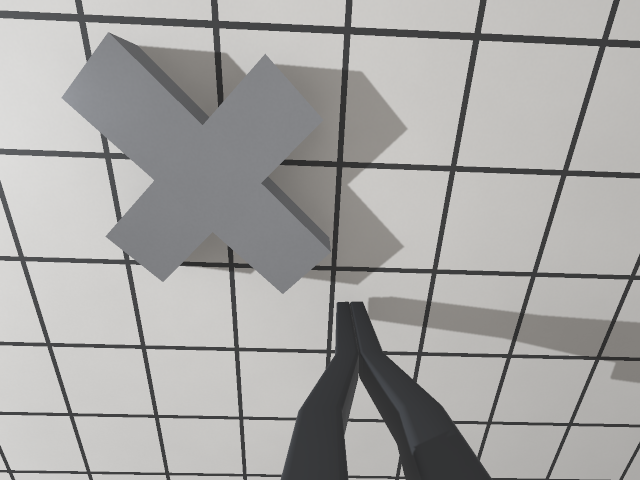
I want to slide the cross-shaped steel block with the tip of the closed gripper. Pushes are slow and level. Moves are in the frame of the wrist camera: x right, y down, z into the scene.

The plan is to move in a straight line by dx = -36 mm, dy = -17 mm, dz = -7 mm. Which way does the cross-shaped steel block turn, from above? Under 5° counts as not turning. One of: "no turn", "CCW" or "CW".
CW

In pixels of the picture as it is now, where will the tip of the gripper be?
[246, 267]

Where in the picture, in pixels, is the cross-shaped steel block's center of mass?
[215, 178]

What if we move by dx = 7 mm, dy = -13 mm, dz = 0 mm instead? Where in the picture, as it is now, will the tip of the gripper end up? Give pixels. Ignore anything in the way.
[368, 277]
